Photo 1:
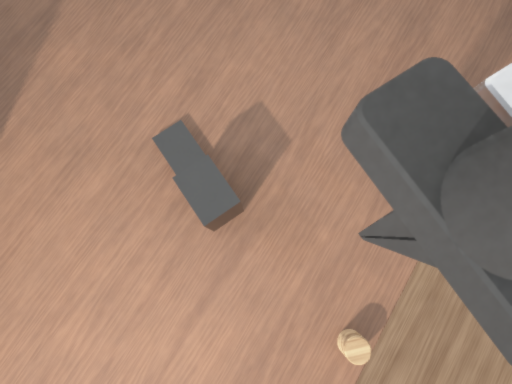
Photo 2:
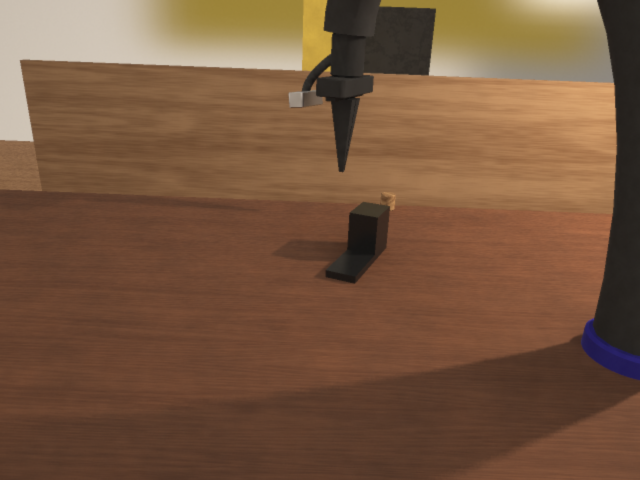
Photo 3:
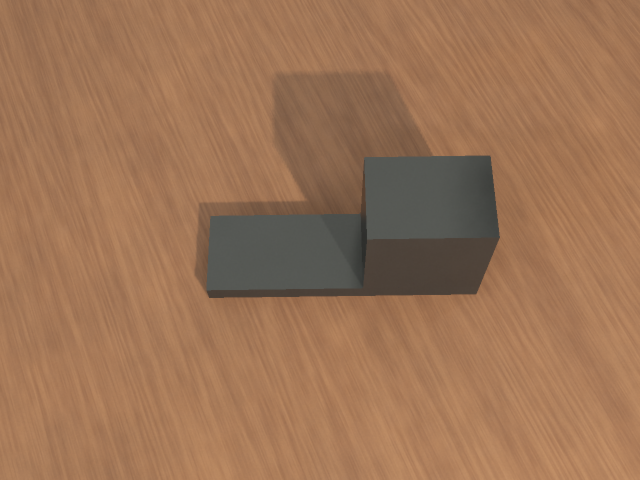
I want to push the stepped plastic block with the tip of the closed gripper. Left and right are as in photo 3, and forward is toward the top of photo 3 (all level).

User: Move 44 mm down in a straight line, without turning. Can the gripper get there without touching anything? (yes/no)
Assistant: yes
